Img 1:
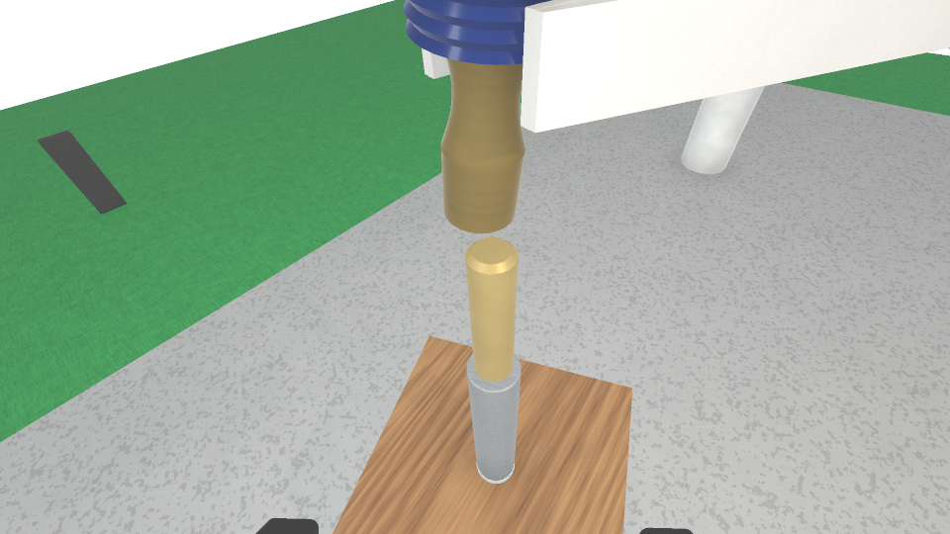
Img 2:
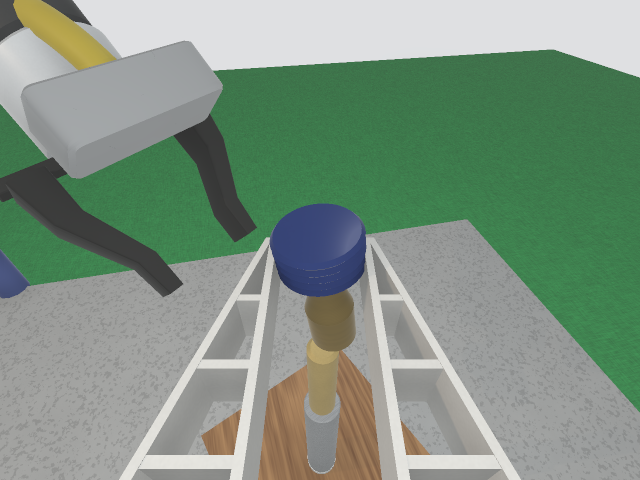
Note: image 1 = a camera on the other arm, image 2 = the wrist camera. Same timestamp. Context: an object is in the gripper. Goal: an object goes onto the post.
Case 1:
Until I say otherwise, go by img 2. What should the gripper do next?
Swing the object's back end 7° to the right, pivoting on its lower end. Move the object 4.6 mm to the left. Then slide it straight on.

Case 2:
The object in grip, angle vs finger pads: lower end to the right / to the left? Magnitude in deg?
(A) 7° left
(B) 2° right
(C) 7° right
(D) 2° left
C
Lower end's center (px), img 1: (479, 208)
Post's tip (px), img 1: (491, 250)
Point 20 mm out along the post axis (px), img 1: (490, 189)
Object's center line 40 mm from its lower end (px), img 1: (488, 48)
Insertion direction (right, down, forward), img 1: [0.04, 0.70, 0.71]
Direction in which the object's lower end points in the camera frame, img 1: [-0.03, 0.64, 0.77]
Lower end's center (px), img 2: (333, 331)
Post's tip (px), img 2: (322, 346)
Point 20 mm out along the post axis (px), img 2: (323, 320)
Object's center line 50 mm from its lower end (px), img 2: (319, 247)
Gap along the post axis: 11.9 mm
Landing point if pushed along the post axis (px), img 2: (332, 346)
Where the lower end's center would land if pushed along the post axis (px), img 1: (481, 242)
